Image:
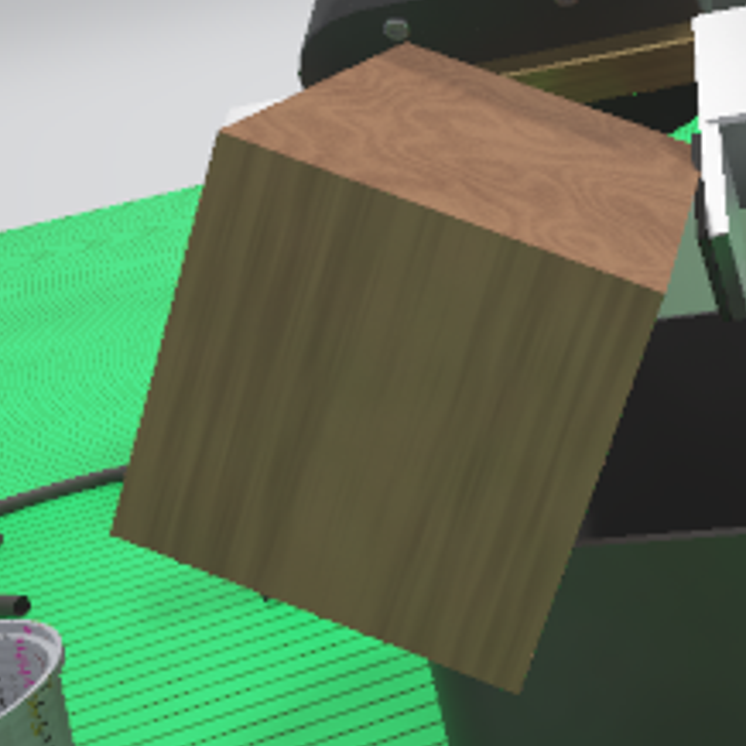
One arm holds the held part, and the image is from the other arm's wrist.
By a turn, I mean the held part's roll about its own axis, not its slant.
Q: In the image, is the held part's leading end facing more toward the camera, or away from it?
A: toward

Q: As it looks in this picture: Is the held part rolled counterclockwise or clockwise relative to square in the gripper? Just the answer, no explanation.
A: clockwise
